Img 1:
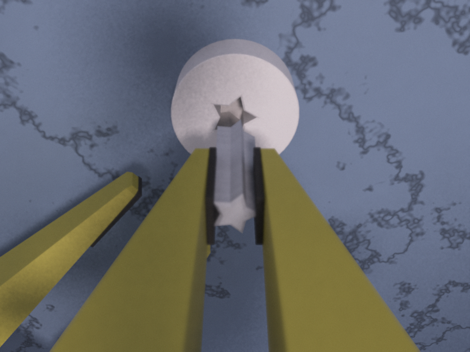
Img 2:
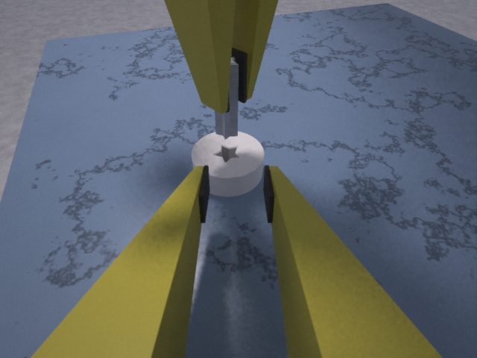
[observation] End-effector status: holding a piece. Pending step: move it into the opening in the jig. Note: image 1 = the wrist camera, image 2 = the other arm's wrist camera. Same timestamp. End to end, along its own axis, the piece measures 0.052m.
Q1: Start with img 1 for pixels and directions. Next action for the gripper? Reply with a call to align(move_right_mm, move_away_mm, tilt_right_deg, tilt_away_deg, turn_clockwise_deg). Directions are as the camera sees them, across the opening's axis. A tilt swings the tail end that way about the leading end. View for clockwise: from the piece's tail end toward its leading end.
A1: align(-0.5, 0.6, 0, 0, 0)
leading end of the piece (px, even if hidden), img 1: (234, 135)
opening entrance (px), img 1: (233, 118)
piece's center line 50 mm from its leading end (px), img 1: (234, 212)
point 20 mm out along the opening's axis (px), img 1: (233, 140)
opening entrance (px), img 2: (227, 152)
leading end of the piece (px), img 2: (227, 133)
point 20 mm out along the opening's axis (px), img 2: (227, 130)
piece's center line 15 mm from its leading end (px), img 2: (227, 115)
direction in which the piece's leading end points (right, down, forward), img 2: [-0.01, 0.69, 0.72]
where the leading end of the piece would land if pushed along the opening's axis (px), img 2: (227, 152)
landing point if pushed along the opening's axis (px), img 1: (234, 117)
